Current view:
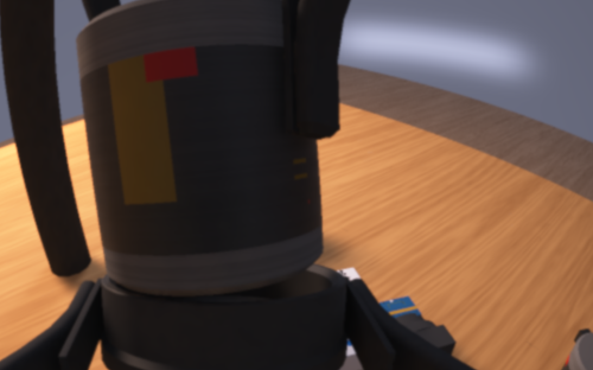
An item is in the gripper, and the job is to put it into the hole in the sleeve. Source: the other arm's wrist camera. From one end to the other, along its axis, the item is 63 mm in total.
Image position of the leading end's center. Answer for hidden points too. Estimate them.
[214, 260]

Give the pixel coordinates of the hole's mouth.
[223, 273]

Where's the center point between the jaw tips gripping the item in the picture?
[203, 144]

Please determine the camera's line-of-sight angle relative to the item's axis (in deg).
75°

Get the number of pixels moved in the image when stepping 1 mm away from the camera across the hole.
0.6

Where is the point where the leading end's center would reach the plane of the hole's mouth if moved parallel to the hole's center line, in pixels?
[215, 279]

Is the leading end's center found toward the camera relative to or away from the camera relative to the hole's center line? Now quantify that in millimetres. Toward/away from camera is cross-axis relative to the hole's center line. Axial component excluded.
Toward, 8.3 mm

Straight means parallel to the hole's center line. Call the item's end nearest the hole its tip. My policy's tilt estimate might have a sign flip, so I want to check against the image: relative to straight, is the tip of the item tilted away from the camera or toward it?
The tip is tilted away from the camera.

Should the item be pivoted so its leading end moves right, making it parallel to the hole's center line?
No

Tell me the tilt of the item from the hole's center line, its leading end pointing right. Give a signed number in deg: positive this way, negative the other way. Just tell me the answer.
5

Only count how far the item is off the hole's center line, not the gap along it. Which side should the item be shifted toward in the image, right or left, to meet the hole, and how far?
Right, 2.5 mm

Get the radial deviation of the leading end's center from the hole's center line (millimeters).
8.6 mm
